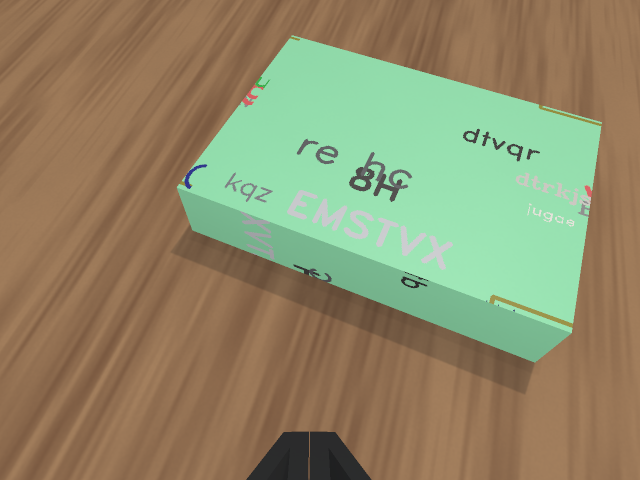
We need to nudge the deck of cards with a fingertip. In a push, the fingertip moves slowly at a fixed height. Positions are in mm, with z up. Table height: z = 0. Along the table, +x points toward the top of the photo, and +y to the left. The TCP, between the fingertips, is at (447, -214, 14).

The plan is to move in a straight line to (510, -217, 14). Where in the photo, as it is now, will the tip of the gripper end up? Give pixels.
(324, 194)

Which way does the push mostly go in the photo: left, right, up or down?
up

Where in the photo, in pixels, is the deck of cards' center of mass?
(396, 176)

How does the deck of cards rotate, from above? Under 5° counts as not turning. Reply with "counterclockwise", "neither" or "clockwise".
clockwise

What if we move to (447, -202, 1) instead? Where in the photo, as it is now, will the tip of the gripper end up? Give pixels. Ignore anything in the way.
(256, 454)

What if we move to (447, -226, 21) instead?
(373, 437)
